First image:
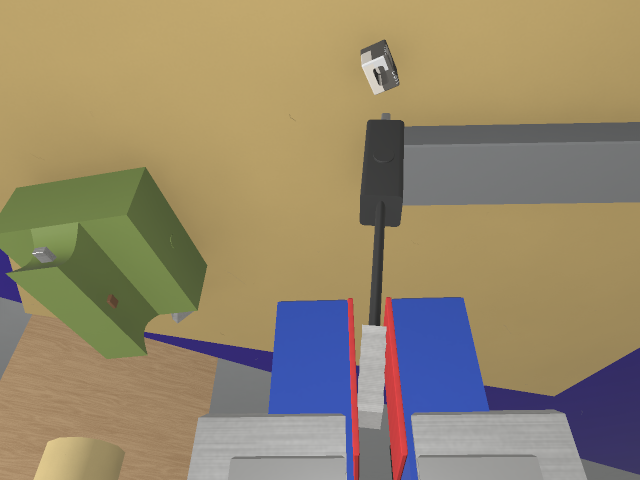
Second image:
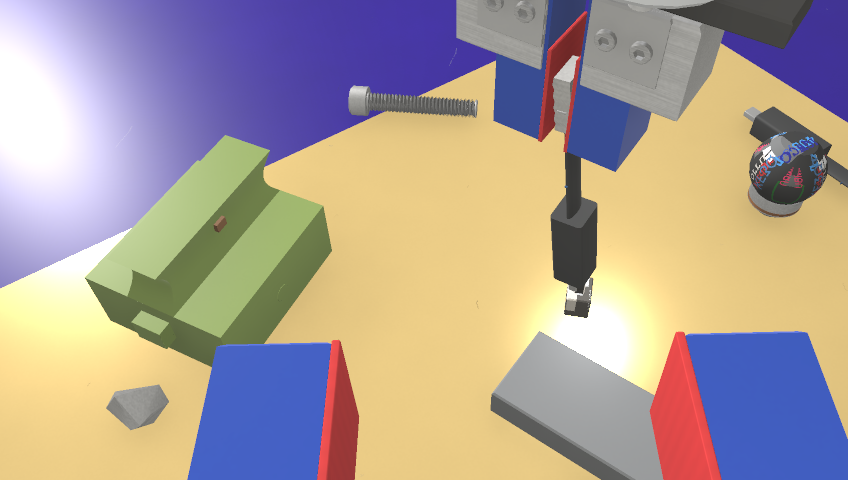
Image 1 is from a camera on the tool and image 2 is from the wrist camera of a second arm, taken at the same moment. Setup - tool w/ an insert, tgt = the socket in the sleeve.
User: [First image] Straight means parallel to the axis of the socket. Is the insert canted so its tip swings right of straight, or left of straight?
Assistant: Right
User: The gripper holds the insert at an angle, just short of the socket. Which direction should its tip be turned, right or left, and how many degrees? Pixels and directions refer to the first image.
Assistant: Left, 6.9 degrees
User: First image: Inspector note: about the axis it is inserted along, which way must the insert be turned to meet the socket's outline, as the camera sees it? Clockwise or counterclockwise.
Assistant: counterclockwise
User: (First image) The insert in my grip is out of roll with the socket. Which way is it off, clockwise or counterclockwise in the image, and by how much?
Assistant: Clockwise, by 22.5°.
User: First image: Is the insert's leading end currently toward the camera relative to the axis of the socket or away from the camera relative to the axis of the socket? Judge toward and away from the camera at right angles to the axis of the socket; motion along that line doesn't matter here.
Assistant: Away
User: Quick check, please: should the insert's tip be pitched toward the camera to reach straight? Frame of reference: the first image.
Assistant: No
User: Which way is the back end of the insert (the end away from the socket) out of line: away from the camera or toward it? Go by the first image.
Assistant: Away from the camera
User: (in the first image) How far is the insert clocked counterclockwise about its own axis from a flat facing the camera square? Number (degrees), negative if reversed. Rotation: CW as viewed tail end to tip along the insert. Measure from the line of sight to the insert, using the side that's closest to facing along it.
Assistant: -0.3
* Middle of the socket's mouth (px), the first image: (381,75)
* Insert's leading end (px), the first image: (385,120)
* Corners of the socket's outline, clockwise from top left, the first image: (372,69), (382,64), (389,82), (379,86)
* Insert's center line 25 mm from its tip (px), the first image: (382,181)
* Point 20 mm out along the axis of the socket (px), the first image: (386,115)
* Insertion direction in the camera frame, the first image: [0.01, -0.75, 0.66]
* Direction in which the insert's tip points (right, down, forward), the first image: [0.12, -0.79, 0.60]
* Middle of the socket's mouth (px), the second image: (580,287)
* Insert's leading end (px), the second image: (575,284)
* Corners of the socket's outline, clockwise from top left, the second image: (576,280), (585,281), (584,295), (574,294)
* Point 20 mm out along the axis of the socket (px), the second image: (587,250)
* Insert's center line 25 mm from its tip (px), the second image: (574,233)
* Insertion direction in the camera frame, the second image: [0.03, 0.64, 0.76]
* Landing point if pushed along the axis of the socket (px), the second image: (571,304)
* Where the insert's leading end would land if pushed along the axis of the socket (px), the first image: (382,99)
